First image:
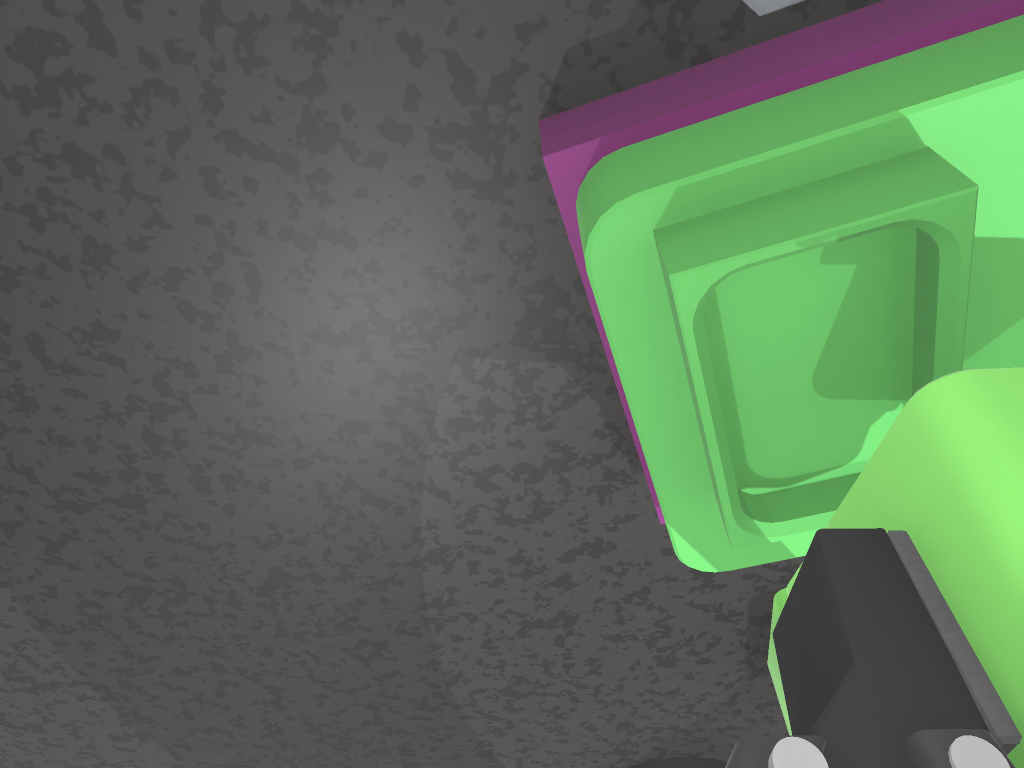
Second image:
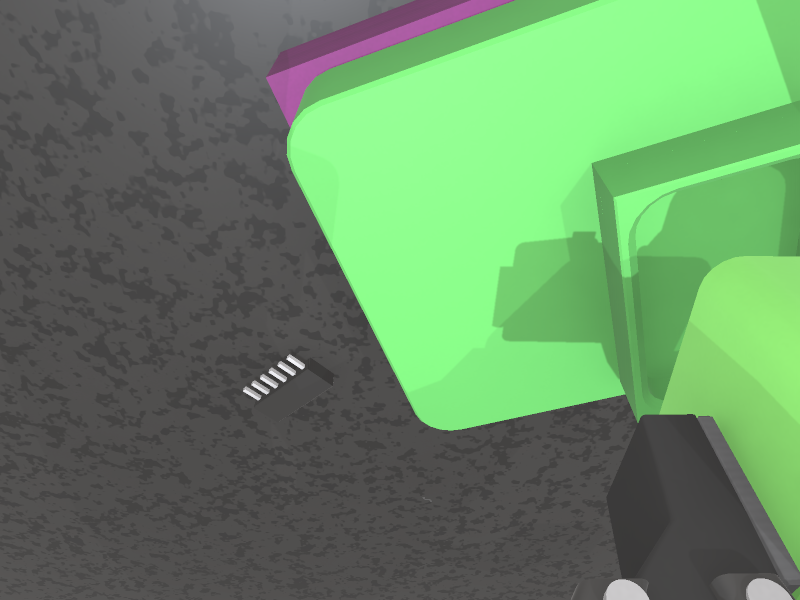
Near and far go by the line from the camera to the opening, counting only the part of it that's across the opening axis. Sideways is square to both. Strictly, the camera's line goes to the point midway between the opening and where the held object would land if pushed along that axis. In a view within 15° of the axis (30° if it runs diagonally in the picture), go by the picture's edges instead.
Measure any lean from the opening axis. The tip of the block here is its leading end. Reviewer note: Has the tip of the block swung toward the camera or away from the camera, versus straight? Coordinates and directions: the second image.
The tip has swung 8.3° away from the camera.
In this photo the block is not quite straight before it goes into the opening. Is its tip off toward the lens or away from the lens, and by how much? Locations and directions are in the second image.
Away from the lens, 8.3°
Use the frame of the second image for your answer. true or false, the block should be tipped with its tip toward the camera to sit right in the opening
true
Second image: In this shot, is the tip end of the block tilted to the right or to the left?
It's tilted to the left.
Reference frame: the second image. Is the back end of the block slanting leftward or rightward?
It slants rightward.
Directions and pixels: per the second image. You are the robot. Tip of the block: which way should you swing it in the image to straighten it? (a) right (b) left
a
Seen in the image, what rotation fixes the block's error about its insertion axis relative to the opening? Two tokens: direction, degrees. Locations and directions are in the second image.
anticlockwise 18.7
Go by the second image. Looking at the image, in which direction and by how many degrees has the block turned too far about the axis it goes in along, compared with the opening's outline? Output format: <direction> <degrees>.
clockwise 18.7
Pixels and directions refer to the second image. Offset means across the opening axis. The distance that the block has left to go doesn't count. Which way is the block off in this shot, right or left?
It's off to the left.
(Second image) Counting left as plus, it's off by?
6.6 mm
